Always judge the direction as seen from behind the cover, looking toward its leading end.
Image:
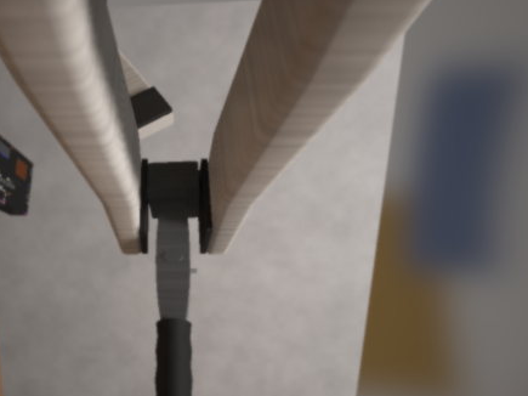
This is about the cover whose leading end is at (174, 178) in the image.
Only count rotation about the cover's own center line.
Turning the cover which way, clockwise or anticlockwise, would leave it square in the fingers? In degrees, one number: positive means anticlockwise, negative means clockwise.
-4.9
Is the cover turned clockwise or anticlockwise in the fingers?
Anticlockwise
